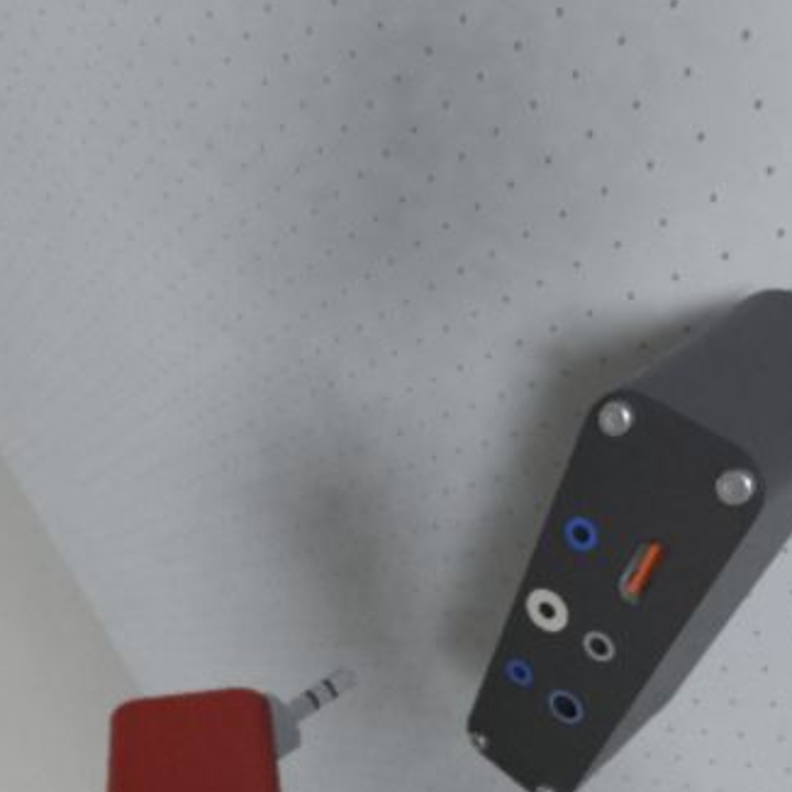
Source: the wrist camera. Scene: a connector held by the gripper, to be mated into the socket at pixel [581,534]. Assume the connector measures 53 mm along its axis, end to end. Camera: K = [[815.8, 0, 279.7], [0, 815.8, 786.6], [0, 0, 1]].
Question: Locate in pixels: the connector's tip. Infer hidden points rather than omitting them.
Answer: (350, 675)
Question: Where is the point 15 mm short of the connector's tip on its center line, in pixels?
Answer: (276, 723)
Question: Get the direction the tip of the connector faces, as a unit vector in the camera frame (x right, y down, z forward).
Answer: [0.78, -0.54, 0.31]
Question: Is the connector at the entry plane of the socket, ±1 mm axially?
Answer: No
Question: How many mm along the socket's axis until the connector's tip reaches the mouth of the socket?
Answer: 63.3 mm
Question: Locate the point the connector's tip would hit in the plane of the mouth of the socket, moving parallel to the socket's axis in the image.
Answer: (583, 499)
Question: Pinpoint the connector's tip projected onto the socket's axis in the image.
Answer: (355, 709)
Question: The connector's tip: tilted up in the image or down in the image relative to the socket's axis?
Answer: Down
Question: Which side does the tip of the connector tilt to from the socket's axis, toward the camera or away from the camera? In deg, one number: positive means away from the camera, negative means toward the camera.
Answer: -4
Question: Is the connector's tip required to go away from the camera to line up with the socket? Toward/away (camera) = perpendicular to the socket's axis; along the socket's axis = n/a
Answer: Yes
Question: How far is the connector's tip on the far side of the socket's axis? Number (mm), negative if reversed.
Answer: -5.2
